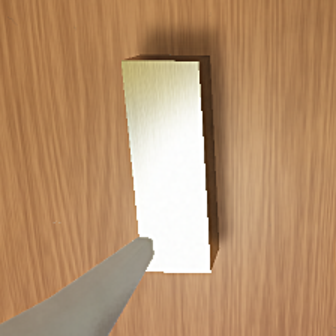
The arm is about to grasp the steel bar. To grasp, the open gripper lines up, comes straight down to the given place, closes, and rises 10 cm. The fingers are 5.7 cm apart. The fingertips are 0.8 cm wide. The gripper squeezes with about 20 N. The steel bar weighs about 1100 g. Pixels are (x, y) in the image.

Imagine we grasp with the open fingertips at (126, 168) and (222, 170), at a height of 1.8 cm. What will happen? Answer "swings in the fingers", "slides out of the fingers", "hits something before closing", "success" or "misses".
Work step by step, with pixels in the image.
Way in: clear.
The fingers overlap it by 0.8 cm from their tips.
Width at the pads: 4.1 cm
Once gripped, the pads press on it head-on.
Weight: about 1100 g
Center of mass: (175, 165), 0.1 cm horizontally from the middle of where it's gripped
The pads can hold that.
Answer: success
